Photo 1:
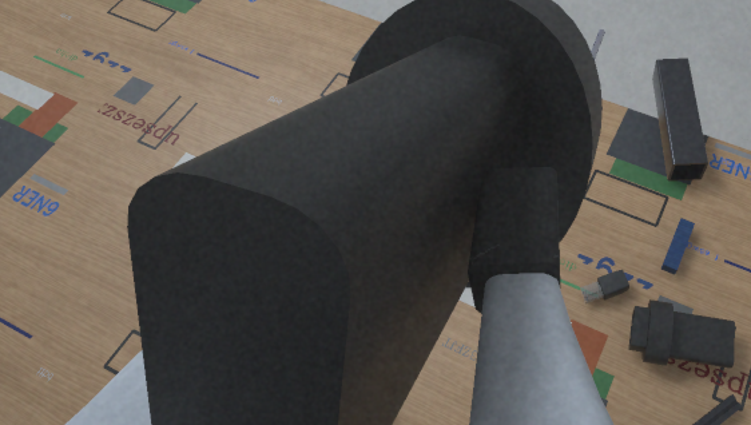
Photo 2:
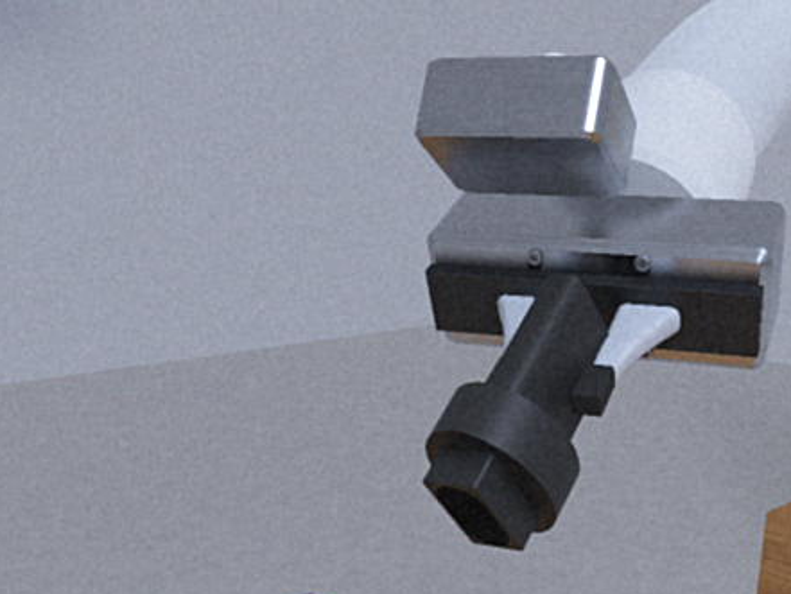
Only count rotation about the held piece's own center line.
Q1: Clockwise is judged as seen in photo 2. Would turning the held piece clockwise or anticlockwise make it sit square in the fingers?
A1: Clockwise
